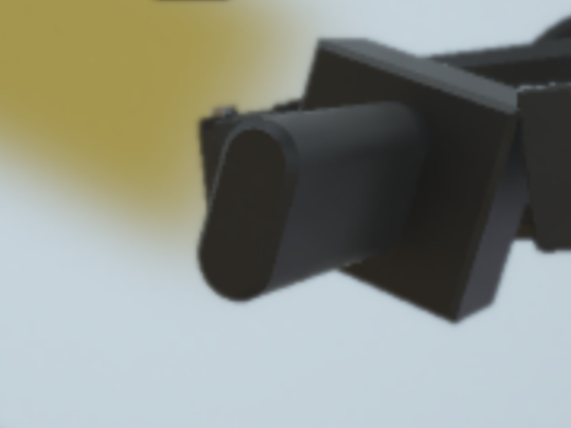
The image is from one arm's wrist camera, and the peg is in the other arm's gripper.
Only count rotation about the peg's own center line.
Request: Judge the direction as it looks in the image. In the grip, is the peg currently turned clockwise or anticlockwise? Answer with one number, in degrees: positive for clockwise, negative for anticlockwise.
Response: 24
